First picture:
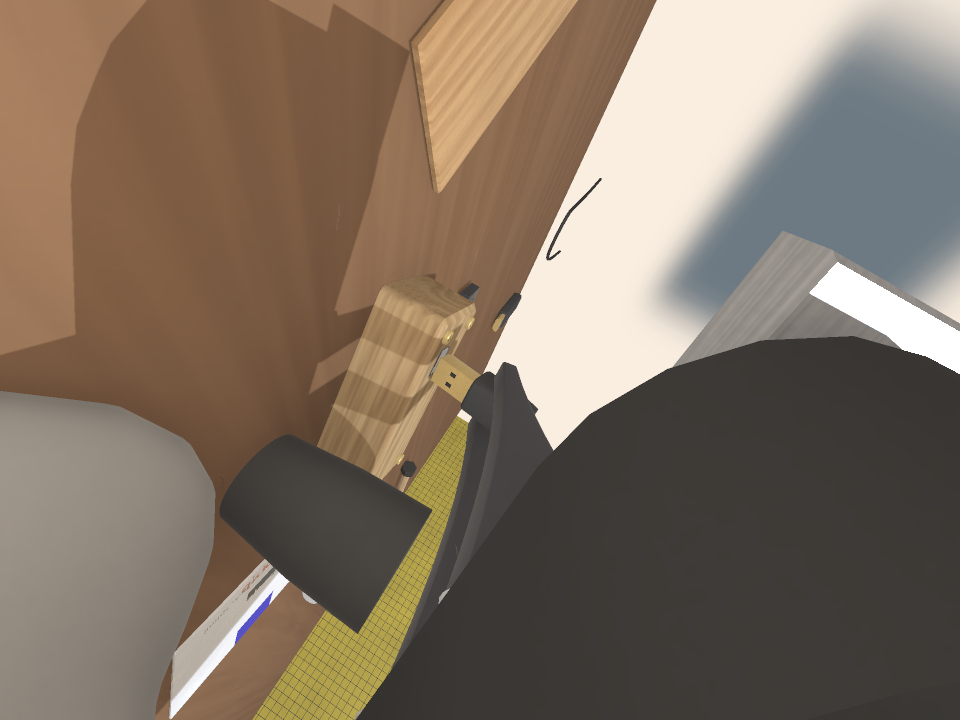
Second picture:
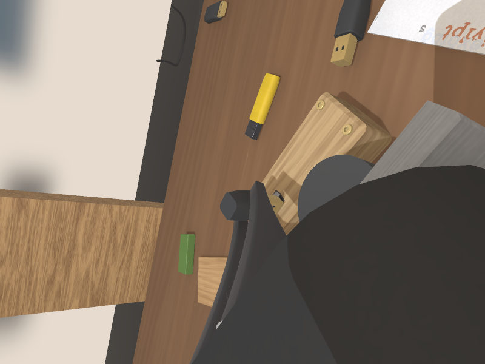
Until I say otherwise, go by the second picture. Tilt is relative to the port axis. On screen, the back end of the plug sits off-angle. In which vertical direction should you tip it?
Up

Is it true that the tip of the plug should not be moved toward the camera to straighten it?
No

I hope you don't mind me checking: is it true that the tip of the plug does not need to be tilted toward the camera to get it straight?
No

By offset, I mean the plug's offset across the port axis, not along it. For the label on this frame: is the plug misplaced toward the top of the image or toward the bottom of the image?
Bottom

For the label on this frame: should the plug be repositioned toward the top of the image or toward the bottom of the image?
Top

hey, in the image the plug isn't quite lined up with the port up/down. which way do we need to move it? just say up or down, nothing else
up

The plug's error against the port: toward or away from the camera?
Toward

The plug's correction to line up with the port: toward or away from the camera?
Away

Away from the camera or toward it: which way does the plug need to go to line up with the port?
away
